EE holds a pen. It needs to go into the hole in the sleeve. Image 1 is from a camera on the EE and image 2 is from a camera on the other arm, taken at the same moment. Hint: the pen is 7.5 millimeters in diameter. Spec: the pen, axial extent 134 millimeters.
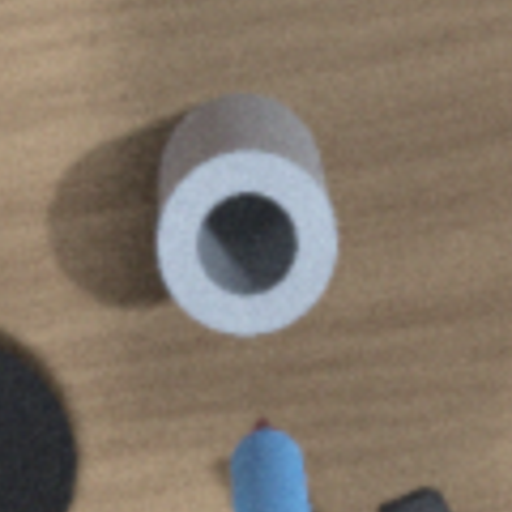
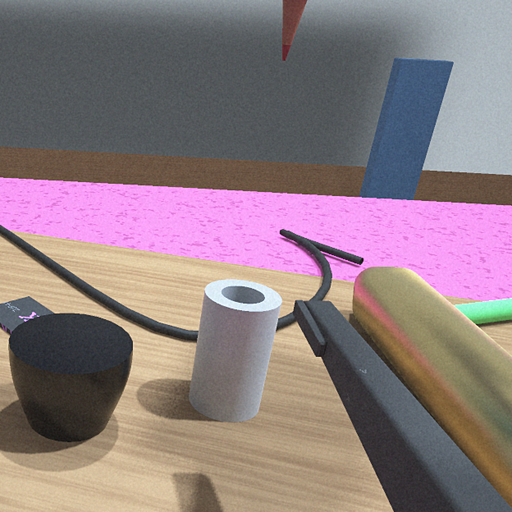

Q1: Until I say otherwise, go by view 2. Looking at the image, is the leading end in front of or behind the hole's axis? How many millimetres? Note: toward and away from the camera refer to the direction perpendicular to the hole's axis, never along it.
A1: in front, 2.3 mm
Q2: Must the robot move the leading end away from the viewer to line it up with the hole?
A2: yes
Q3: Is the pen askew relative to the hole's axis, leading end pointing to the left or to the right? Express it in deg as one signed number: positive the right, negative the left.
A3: 0.0
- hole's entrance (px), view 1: [247, 244]
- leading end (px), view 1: [262, 419]
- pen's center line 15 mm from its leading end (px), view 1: [266, 463]
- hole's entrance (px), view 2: [243, 294]
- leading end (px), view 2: [283, 60]
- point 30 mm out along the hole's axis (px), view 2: [259, 202]
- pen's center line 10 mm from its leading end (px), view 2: [291, 18]
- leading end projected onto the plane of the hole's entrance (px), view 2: [241, 297]
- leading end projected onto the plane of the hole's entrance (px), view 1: [246, 262]
